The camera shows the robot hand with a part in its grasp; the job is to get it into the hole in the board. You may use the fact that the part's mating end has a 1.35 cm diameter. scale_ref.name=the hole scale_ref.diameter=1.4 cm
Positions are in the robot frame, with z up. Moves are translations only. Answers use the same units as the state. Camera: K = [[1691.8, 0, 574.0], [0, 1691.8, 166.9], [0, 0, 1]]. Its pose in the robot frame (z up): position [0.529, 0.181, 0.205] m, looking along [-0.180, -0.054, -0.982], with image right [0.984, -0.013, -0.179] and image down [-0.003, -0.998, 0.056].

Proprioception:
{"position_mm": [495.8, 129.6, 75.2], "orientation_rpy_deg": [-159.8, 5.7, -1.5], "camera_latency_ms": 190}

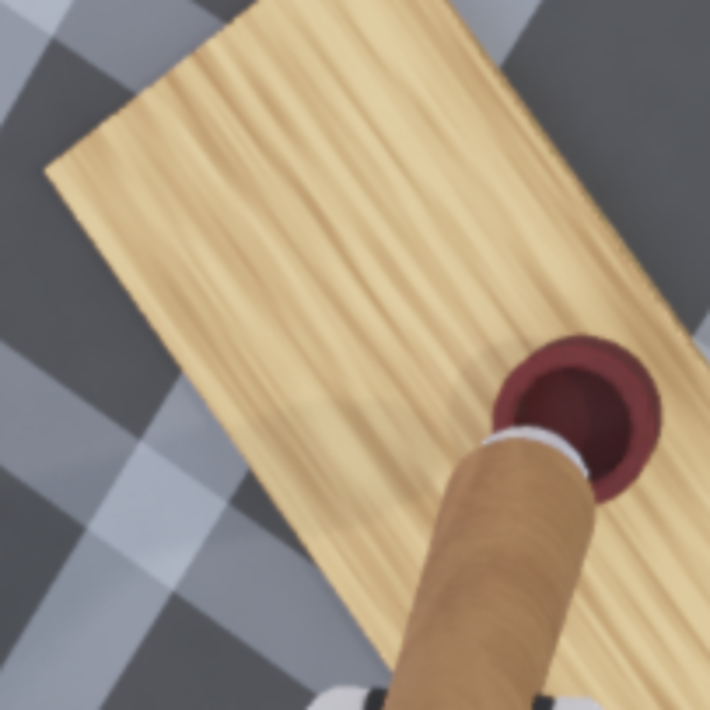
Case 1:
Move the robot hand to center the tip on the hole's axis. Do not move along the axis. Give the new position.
[497.7, 132.5, 75.2]
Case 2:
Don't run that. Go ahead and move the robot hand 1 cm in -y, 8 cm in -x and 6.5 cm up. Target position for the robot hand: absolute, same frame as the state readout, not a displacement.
[415.8, 119.6, 140.2]
